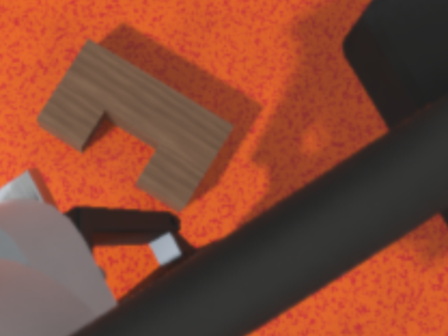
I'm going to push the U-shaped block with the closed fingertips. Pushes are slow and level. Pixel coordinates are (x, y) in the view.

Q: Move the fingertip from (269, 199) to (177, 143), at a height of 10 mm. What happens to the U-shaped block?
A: It slides along with almost no turn.
